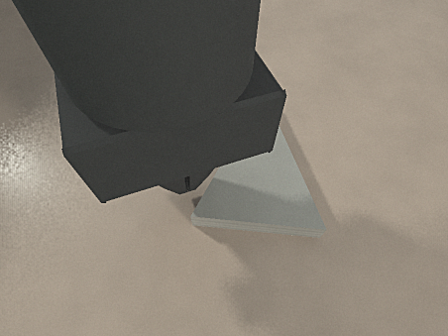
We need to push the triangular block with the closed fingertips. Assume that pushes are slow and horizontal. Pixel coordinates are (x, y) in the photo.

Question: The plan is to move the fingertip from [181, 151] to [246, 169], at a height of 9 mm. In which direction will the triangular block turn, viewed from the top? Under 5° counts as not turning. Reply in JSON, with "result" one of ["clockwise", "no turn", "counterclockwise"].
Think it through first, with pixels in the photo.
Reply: In the photo, it goes mostly right.
The center of mass is at [258, 176].
The push's line passes through the center of mass.
Pushing right, through the center of mass, slides it with almost no turn.
Answer: {"result": "no turn"}
